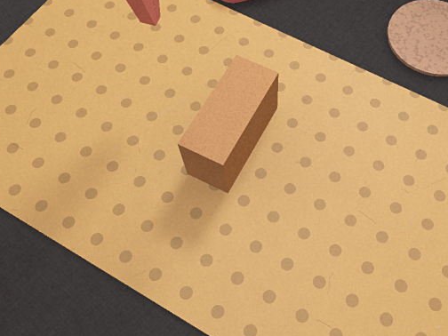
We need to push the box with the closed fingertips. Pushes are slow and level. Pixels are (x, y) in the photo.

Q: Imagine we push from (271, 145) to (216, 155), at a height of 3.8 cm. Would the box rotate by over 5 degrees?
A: Yes.
